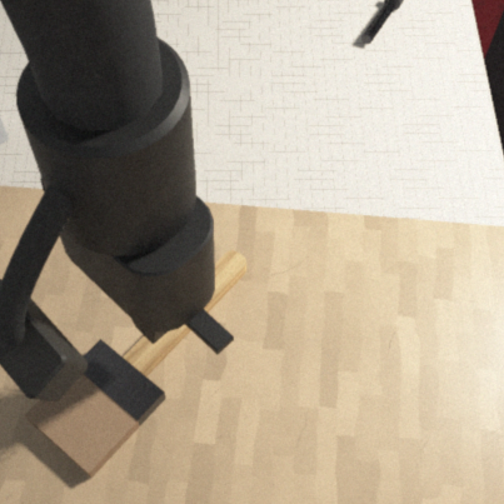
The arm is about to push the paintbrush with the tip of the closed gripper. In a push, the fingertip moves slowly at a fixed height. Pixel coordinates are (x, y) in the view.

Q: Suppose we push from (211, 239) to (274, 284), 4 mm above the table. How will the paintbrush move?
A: It slides, and turns clockwise by about 20° (seen from above).
